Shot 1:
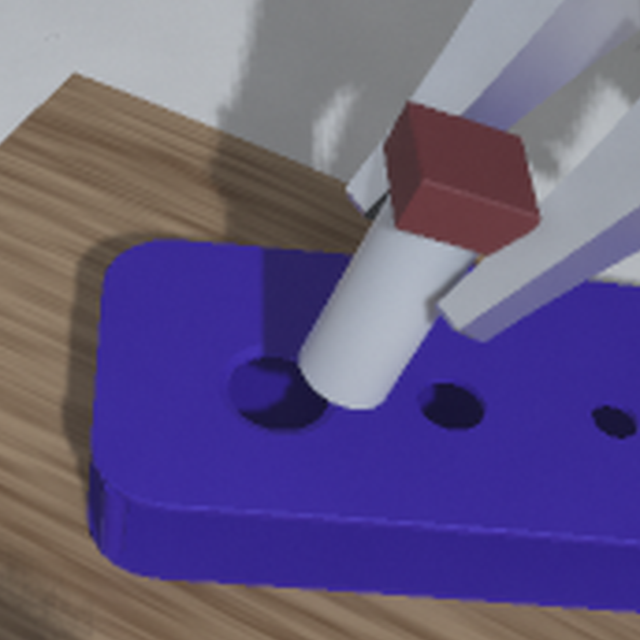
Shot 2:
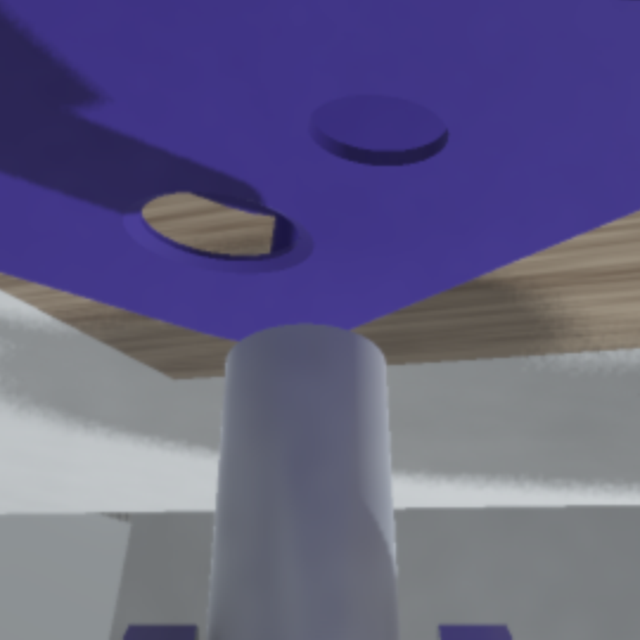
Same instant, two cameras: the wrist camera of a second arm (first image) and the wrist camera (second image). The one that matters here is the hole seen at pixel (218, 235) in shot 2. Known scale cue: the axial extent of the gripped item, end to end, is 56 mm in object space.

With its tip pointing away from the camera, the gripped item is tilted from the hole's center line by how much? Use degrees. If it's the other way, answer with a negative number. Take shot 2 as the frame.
13
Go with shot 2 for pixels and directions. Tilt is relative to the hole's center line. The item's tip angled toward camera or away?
away
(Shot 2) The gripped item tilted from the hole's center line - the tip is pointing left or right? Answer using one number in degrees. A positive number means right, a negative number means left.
-5
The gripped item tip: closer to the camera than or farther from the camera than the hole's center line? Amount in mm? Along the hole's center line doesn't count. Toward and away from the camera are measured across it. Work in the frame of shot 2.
closer, 4.9 mm
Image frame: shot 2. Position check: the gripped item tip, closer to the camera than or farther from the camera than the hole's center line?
closer
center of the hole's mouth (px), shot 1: (279, 388)
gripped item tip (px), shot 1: (344, 371)
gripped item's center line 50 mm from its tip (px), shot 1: (458, 183)
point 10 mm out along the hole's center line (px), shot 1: (285, 355)
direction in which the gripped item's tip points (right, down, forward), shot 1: [-0.30, 0.51, 0.81]
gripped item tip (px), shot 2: (305, 367)
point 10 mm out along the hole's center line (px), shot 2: (205, 310)
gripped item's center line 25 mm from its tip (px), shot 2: (303, 599)
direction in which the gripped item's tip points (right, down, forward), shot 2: [0.00, -0.70, 0.72]
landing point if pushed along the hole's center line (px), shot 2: (320, 234)
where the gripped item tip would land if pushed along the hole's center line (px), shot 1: (330, 427)
